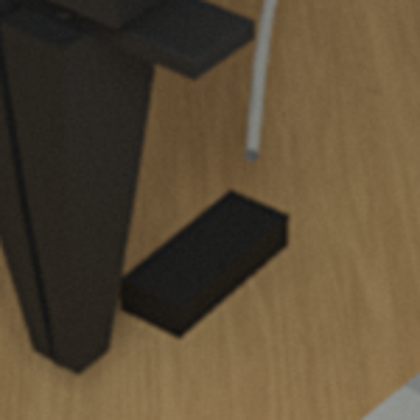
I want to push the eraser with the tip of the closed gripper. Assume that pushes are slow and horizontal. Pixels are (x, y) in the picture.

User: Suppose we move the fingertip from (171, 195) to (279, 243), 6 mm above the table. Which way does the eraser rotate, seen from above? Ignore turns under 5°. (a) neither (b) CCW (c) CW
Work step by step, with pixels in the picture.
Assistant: In the picture, it goes mostly right.
The center of mass is at (206, 261).
The push's line passes above the center of mass.
Pushing right, above the center of mass, turns it clockwise.
Answer: c
